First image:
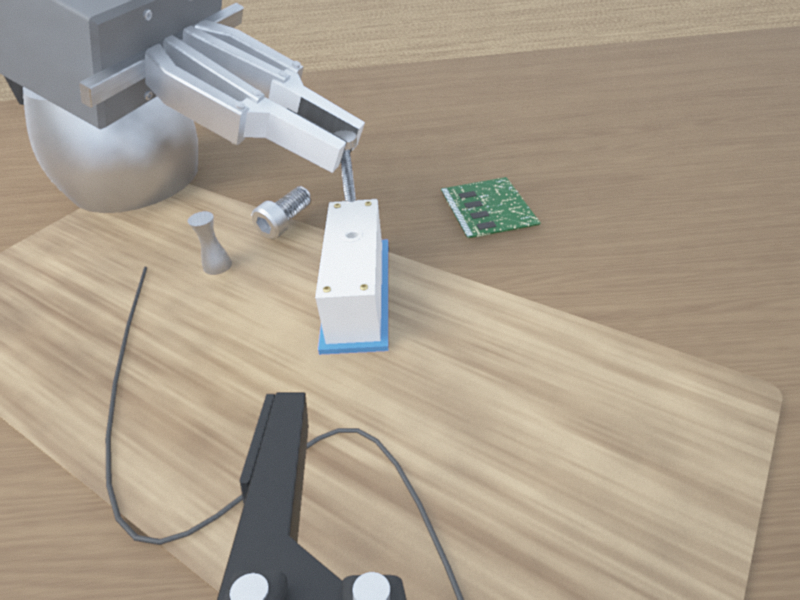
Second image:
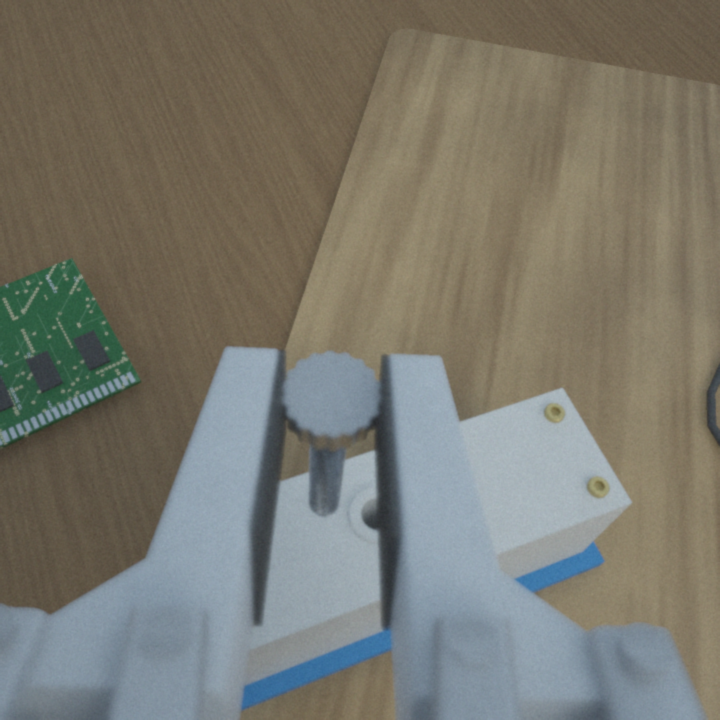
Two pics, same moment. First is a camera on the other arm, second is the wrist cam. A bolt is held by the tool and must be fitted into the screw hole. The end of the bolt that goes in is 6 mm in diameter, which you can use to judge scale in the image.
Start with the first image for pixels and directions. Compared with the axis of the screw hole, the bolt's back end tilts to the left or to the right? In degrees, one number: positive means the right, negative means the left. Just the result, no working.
1

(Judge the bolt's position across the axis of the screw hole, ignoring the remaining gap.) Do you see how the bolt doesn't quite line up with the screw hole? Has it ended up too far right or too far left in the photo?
It's ended up too far right.

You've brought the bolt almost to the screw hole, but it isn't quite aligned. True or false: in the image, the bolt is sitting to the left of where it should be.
False

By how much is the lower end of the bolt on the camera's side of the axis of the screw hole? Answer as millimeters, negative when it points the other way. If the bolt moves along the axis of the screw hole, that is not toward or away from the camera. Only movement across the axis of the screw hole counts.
-12

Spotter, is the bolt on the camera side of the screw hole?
No

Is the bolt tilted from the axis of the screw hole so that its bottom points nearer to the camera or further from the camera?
further

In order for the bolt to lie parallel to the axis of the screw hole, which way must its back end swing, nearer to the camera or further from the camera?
further

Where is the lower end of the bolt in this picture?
x=350, y=200

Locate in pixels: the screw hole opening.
x=352, y=234

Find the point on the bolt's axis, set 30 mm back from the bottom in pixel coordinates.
x=344, y=153

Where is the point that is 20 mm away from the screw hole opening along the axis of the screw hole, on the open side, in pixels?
x=347, y=204

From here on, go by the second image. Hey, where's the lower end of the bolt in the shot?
x=324, y=502

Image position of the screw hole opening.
x=378, y=512

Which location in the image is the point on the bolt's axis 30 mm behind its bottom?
x=329, y=425

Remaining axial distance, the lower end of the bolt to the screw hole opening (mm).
15 mm

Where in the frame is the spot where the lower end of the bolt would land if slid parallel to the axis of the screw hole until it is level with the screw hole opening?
x=323, y=530

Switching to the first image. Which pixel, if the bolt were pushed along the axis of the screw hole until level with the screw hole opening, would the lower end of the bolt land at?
x=353, y=222

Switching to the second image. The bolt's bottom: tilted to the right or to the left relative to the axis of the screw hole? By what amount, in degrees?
left, 1°

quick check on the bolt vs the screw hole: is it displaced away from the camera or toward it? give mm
toward the camera, 5 mm

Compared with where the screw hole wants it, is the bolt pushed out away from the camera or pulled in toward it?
Pulled in
